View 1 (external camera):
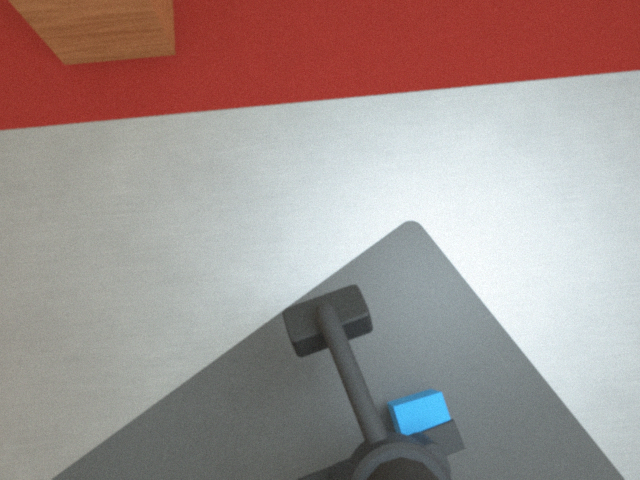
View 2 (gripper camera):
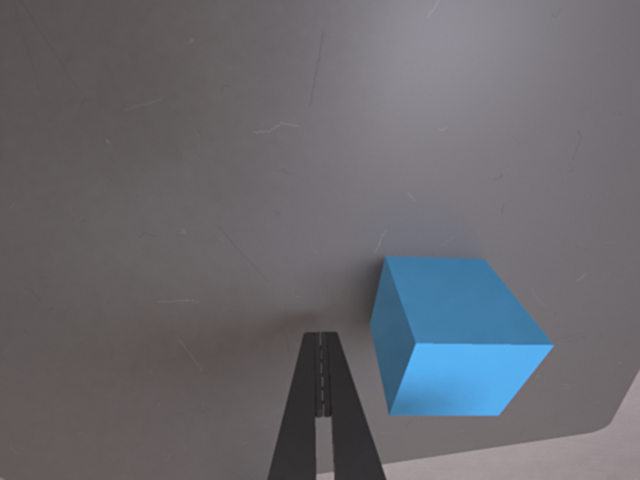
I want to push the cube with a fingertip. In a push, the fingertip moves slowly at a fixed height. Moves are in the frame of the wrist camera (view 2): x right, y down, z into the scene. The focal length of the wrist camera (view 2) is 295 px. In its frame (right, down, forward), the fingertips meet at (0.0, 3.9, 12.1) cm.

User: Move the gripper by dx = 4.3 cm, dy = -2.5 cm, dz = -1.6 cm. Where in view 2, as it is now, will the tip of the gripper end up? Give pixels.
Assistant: (442, 277)

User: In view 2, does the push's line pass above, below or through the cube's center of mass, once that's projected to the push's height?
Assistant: Above it

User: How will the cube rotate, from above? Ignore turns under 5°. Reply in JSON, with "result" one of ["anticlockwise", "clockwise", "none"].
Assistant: {"result": "clockwise"}

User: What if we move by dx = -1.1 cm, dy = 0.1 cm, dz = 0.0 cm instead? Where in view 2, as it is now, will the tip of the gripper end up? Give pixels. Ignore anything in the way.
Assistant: (293, 335)
